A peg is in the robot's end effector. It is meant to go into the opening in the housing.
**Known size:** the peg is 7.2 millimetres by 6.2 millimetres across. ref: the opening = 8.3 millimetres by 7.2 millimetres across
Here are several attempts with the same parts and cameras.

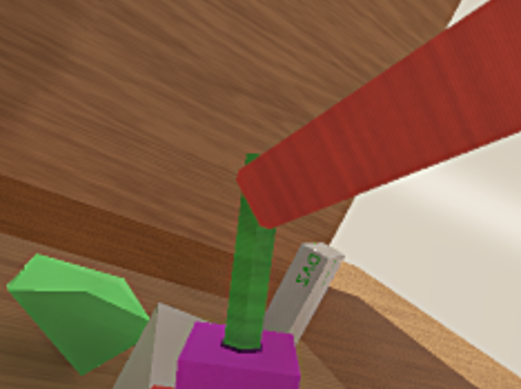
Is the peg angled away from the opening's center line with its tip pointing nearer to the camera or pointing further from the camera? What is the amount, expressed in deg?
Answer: 0°

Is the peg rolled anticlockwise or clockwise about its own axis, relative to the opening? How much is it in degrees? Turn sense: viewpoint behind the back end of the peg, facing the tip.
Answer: 0°

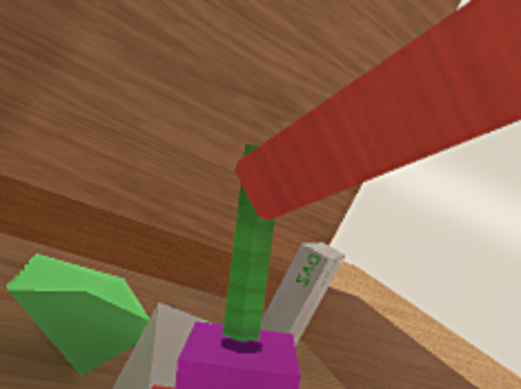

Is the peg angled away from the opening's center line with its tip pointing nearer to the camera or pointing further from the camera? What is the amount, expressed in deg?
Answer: 1° nearer

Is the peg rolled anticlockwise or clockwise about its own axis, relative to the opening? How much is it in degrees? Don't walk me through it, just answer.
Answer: 0°
